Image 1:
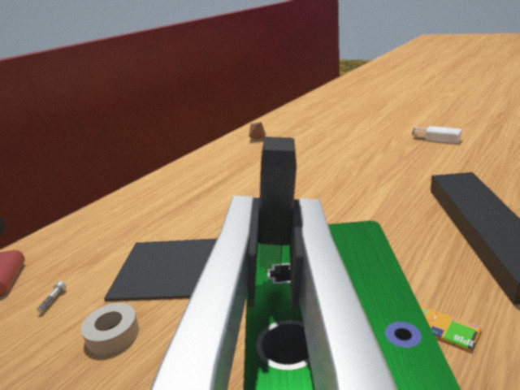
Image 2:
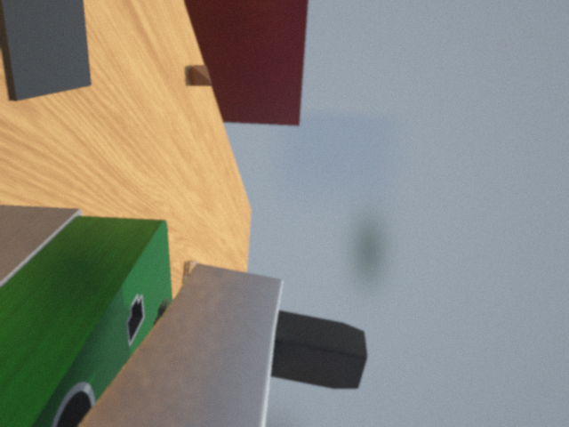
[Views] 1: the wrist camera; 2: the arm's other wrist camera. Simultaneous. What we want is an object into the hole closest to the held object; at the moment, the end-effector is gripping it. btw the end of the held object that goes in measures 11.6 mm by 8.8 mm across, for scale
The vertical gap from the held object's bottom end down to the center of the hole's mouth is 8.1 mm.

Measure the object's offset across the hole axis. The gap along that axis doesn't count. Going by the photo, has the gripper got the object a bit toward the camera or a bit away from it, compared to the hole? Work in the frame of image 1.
A bit toward the camera, 4.2 mm.
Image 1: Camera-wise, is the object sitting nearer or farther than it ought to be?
nearer
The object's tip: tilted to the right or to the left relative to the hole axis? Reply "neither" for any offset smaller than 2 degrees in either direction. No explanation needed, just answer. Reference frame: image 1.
left
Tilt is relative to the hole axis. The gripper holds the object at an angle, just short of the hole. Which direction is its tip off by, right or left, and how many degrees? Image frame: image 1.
Left, 7 degrees
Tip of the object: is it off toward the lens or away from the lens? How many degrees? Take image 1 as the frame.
Away from the lens, 3°
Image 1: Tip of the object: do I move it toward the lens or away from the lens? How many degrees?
Toward the lens, 3°
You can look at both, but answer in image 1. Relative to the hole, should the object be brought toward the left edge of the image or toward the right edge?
It should be brought toward the right edge.
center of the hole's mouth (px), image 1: (282, 273)
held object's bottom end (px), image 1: (272, 264)
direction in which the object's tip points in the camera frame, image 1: [-0.03, 0.86, 0.50]
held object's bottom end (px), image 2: (159, 319)
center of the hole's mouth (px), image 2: (135, 319)
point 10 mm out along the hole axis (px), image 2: (171, 321)
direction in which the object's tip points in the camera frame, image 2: [-0.98, -0.19, 0.01]
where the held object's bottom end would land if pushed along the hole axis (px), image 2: (129, 318)
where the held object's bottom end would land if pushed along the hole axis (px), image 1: (274, 279)
